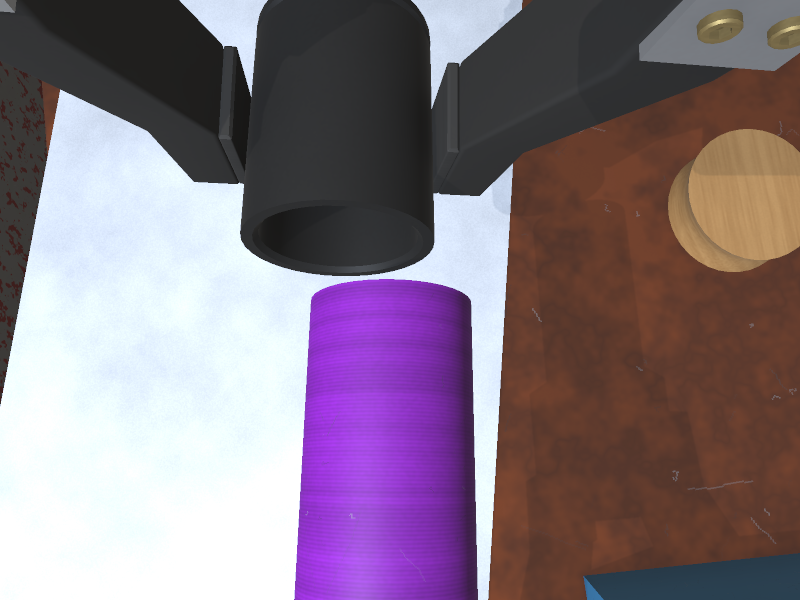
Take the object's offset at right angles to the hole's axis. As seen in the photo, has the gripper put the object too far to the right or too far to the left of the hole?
It has put it too far to the right.
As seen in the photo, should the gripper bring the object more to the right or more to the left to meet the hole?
It should bring it more to the left.
